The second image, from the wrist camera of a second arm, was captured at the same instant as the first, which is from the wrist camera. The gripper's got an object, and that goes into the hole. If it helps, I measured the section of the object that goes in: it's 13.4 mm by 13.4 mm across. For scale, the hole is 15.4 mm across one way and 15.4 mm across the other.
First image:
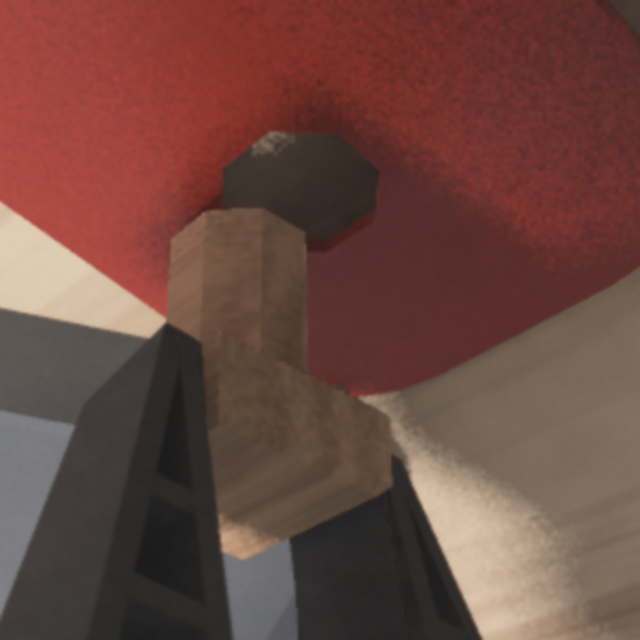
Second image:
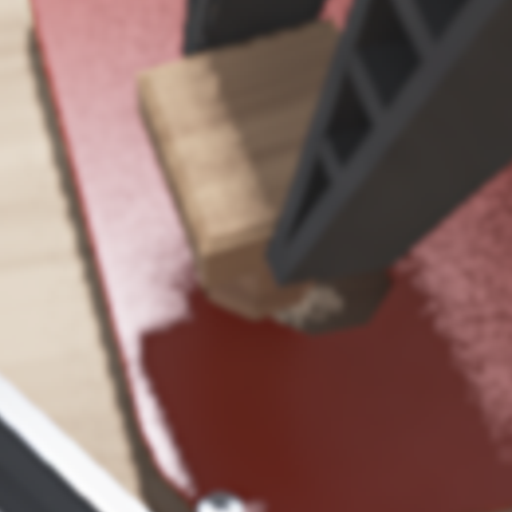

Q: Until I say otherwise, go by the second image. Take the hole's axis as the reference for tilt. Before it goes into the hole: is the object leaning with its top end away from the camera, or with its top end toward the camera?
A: toward
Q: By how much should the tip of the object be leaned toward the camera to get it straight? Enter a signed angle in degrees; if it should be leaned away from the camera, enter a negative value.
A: 7.0°
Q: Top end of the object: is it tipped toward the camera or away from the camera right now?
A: toward
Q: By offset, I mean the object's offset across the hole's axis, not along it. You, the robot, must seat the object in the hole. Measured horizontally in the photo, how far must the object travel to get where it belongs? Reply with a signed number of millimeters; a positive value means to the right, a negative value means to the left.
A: +7 mm
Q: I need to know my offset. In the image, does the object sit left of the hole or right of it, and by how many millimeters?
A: Left of it, 7 mm
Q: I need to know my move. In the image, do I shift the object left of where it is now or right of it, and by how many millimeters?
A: Right of it, 7 mm
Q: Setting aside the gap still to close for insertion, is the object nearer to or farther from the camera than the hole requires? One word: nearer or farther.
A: nearer
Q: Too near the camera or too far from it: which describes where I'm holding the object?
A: Too near the camera.
